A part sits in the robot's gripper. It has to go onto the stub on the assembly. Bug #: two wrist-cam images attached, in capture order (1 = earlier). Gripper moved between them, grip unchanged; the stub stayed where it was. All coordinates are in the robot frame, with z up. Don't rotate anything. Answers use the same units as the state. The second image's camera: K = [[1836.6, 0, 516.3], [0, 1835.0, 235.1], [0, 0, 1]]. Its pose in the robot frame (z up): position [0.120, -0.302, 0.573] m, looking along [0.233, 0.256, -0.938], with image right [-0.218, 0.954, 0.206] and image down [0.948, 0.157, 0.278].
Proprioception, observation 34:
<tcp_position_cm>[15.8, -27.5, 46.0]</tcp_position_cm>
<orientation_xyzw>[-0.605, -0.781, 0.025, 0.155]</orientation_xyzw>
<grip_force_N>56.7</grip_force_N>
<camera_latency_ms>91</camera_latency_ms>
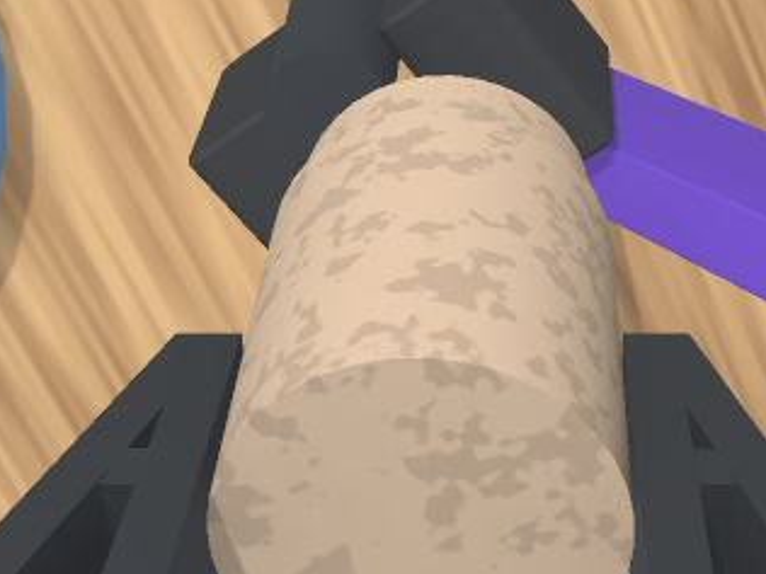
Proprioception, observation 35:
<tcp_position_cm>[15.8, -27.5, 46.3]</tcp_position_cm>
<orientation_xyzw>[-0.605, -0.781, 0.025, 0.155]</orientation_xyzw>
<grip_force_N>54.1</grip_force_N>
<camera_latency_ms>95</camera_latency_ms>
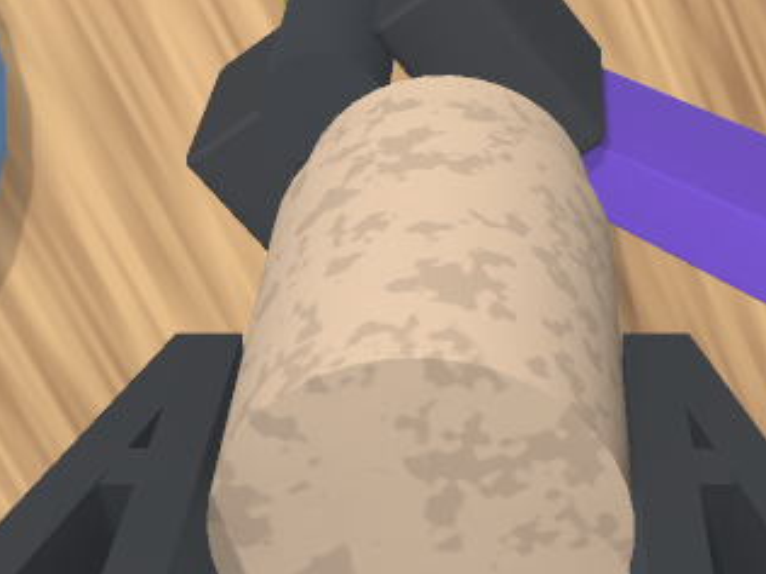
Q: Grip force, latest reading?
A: 54.1 N

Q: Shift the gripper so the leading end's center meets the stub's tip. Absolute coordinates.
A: [15.6, -28.3, 44.5]

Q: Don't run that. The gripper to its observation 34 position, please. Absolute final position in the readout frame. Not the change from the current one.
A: [15.8, -27.5, 46.0]
